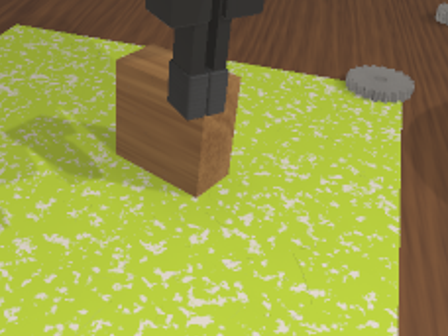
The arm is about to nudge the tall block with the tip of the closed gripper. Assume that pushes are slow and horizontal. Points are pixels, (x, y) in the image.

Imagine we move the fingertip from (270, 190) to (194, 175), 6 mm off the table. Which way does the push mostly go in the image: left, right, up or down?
left

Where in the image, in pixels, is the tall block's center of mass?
(173, 118)

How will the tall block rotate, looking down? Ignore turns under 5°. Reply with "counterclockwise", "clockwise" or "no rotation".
clockwise
